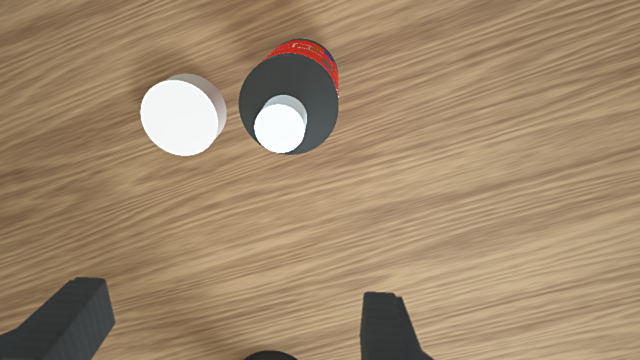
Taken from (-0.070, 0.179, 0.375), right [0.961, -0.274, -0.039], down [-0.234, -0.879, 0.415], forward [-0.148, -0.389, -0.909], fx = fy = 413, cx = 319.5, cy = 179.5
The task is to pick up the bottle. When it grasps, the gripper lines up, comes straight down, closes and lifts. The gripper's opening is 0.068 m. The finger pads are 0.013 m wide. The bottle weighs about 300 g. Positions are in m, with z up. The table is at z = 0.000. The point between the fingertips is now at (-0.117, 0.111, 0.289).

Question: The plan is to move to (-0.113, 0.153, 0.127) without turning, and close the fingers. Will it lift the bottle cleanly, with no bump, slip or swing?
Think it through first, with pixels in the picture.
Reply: Open fingertips: (221, 58) and (337, 62)
Their height above the table: 0.127 m
Way in: clear.
Between the pads: nothing. They close 0.010 m to the side of it.
Answer: No.
